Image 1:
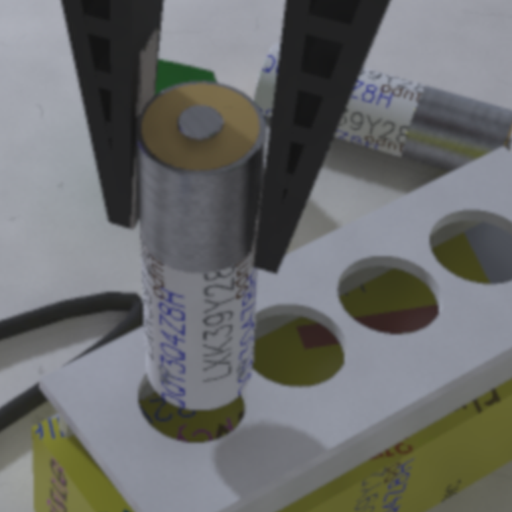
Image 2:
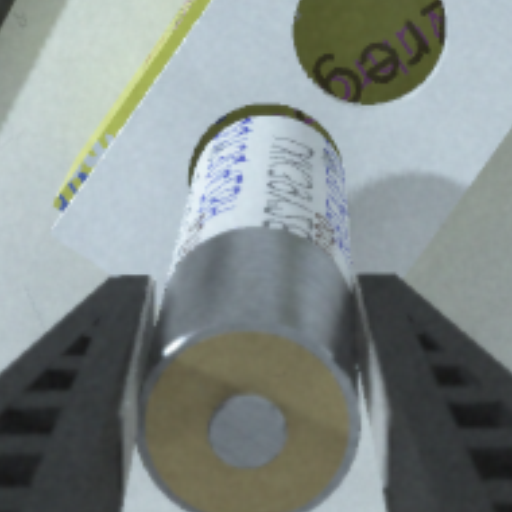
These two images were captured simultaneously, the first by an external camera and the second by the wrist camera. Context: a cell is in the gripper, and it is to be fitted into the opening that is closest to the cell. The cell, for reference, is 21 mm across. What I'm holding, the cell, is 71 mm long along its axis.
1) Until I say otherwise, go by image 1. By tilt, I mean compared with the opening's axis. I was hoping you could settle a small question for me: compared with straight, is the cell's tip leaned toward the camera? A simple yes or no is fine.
No

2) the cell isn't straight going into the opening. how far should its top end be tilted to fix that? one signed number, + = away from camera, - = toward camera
+4.1°

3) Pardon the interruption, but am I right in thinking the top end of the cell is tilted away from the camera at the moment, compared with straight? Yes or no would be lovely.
No

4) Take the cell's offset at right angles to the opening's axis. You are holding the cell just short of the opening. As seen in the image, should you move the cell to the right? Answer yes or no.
No

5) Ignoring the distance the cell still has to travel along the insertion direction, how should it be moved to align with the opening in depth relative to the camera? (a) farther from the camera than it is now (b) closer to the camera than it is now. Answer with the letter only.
b

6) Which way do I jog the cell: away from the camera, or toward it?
toward

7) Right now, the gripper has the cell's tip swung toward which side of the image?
Right

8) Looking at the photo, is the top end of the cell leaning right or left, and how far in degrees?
Left, 3.5°

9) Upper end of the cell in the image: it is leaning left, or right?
left
